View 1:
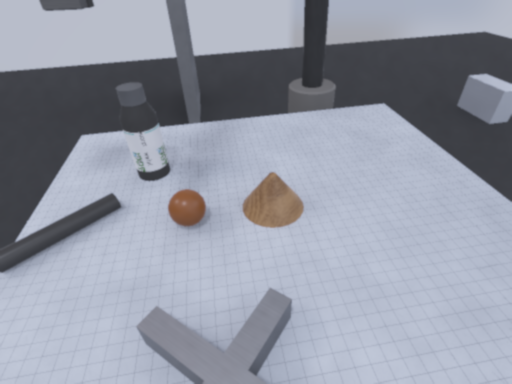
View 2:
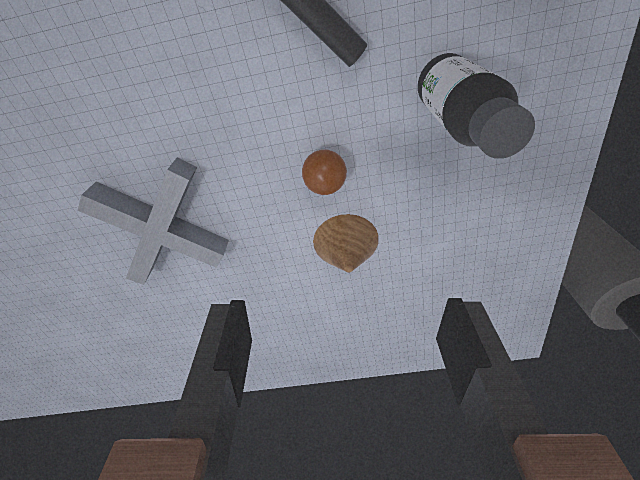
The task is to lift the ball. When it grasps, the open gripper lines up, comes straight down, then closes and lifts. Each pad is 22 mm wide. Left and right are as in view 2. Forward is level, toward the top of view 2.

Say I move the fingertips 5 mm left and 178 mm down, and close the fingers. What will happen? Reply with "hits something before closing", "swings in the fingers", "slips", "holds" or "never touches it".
slips
